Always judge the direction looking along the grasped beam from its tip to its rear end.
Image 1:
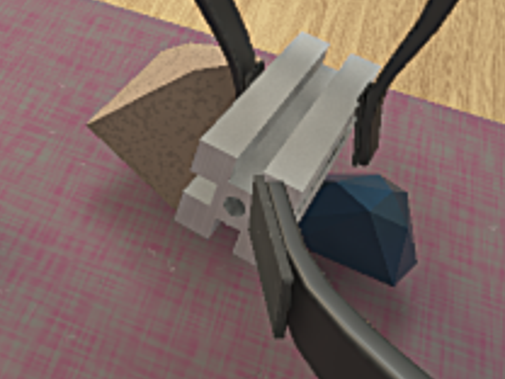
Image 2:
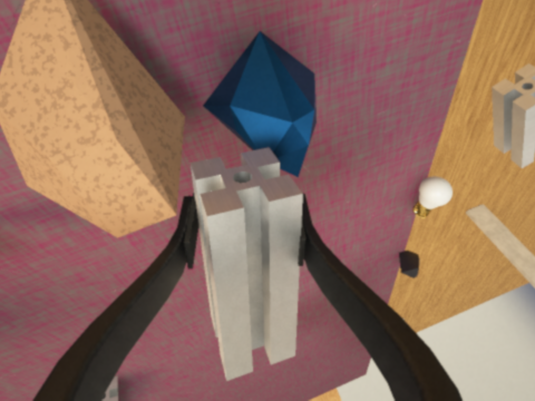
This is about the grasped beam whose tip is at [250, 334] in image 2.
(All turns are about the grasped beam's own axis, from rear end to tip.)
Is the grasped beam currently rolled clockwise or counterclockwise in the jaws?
clockwise

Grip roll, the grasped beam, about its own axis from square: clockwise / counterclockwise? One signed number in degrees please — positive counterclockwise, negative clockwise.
-16
